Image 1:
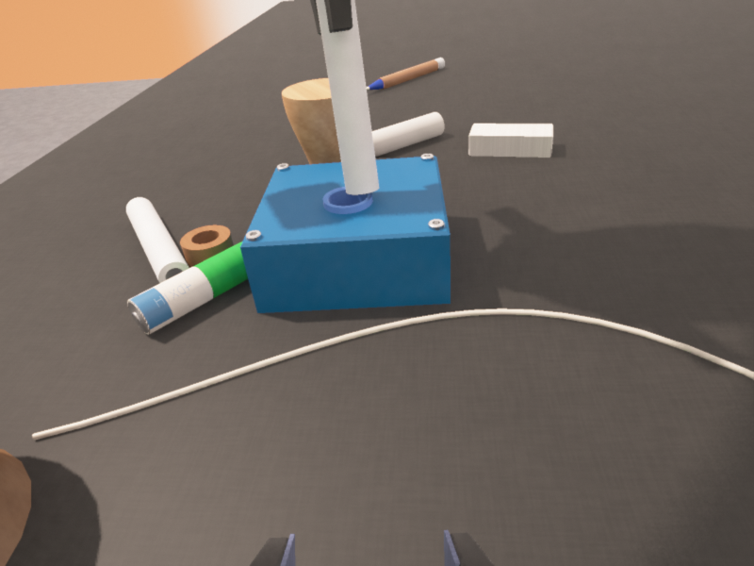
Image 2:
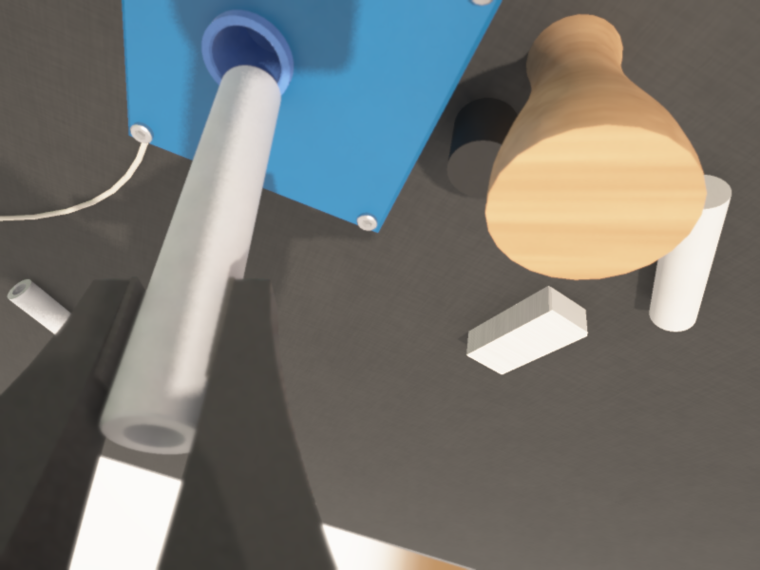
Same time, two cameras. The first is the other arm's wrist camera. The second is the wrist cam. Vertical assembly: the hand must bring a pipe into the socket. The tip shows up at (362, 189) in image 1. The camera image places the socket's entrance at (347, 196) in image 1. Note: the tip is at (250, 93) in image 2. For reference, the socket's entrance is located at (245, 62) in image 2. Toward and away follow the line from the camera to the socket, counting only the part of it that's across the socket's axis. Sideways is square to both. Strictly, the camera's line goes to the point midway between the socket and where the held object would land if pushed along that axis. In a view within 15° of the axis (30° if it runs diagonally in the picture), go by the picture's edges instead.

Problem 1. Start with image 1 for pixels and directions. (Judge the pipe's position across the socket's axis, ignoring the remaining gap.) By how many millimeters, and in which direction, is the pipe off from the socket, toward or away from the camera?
2.2 mm away from the camera

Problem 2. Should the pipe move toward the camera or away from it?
toward

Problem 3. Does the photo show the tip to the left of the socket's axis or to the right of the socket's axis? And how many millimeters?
right, 7.7 mm

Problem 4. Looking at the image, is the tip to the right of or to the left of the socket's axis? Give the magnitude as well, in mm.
right, 7.7 mm

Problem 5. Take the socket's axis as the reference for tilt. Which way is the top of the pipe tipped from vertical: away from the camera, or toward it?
away

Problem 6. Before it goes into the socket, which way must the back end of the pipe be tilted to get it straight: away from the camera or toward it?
The back end must be tilted 10.3° toward the camera.

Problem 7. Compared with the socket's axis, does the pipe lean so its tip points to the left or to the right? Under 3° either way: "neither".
neither
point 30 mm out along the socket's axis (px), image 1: (339, 135)
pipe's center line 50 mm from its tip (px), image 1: (346, 80)
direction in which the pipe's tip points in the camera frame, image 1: [0.13, 0.90, 0.41]
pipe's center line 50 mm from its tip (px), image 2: (214, 223)
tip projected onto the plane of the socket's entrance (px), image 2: (252, 90)
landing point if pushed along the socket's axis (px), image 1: (362, 192)
